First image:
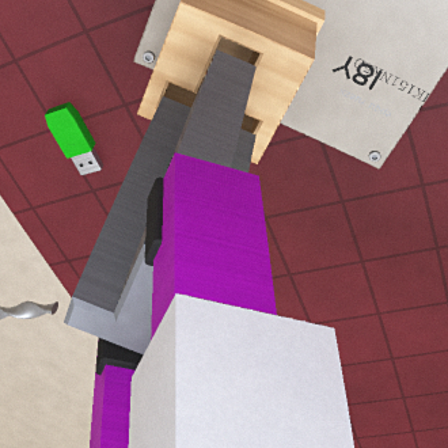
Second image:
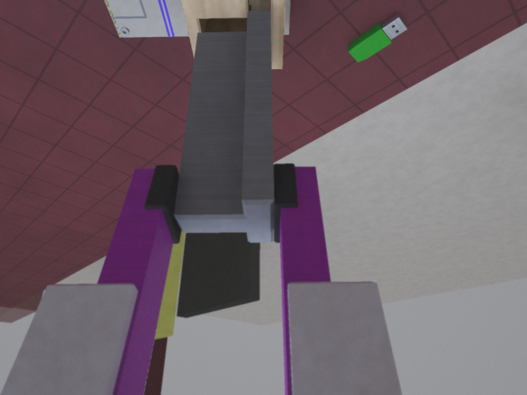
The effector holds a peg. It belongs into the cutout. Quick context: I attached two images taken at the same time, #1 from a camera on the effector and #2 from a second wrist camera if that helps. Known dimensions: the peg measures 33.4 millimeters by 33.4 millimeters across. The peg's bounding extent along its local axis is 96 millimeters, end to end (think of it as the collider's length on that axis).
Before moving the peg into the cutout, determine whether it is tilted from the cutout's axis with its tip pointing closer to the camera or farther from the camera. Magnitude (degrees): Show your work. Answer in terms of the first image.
If it were straight, the peg would be seen about 30° from end-on
It's seen about 30° from end-on
Its rear end leans 30 - 30 = 0°
=> 0 degrees
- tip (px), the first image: [217, 97]
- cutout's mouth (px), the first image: [221, 87]
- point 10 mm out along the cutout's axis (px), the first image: [216, 101]
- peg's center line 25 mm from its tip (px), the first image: [204, 137]
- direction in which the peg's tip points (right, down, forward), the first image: [0.19, -0.69, 0.70]
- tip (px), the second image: [235, 42]
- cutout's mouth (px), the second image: [235, 32]
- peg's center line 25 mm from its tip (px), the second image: [233, 80]
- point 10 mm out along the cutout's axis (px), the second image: [235, 46]
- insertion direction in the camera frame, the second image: [0.00, -0.87, 0.49]
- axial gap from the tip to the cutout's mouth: 7.5 mm
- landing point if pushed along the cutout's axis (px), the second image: [235, 32]
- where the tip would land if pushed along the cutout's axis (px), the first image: [221, 87]
